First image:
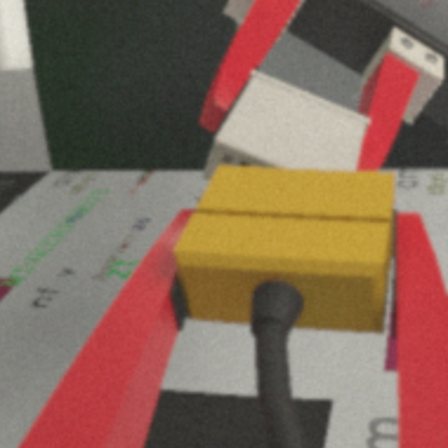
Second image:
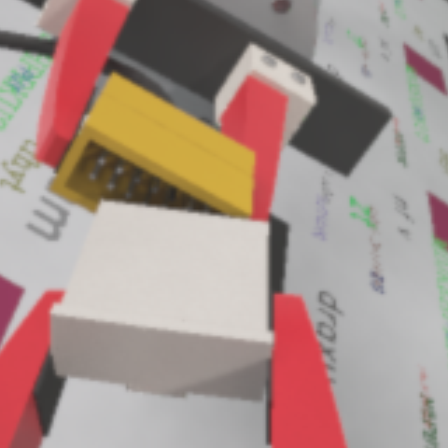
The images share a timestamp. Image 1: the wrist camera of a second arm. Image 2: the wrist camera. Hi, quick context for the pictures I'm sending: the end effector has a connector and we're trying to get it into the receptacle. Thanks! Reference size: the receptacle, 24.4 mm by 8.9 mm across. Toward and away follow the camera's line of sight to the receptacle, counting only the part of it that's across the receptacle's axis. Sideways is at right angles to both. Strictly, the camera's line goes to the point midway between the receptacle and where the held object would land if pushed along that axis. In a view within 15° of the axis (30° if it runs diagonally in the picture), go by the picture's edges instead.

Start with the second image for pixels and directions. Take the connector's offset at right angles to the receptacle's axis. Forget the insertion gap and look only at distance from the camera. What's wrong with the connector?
Too far from the camera.
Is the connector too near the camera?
No
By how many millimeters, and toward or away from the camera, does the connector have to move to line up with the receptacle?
1.8 mm toward the camera.
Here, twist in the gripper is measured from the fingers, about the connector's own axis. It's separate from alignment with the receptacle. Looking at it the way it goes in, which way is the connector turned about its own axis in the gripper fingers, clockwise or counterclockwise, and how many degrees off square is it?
8° clockwise
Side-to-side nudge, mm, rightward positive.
-5.9 mm
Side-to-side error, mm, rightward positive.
5.9 mm
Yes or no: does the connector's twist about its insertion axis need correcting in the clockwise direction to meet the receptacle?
Yes
